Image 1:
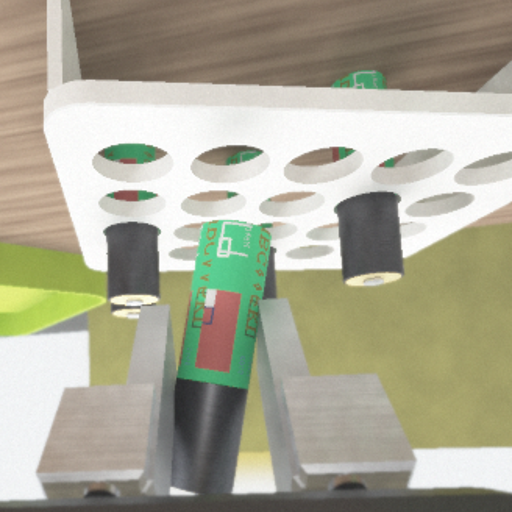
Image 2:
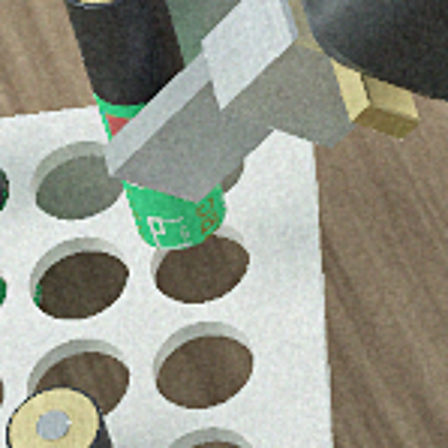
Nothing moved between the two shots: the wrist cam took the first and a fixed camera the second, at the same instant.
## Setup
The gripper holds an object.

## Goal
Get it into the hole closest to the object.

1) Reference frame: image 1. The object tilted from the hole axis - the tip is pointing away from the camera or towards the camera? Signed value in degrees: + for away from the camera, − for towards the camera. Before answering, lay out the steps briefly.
If it were straight, the object would be seen about 71° from end-on
It's seen about 72° from end-on
Its rear end leans 72 - 71 = 1° away from the camera, so its tip points towards the camera
Answer: -1

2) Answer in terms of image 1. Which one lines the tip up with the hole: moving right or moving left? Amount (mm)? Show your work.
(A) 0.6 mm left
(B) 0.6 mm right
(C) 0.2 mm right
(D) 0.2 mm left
Tip at [236, 231], hole at [230, 165]
Gap along the axis ≈ 17.3 mm
Pushed straight in, it lands at [232, 167]
Its miss has a component of 2.5 px right
Scale that way ≈ 3.88 px/mm
Offset = 2.5 / 3.88 = 0.6 mm
Answer: A
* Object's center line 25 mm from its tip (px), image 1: [221, 326]
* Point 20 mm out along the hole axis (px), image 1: [234, 240]
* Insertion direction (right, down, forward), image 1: [-0.04, -0.99, 0.11]
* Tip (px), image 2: [182, 218]
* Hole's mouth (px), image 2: [200, 261]
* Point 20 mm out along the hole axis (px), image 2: [184, 206]
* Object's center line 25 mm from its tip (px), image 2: [154, 128]
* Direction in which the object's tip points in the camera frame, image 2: [0.10, 0.79, 0.60]
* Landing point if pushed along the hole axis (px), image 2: [195, 266]
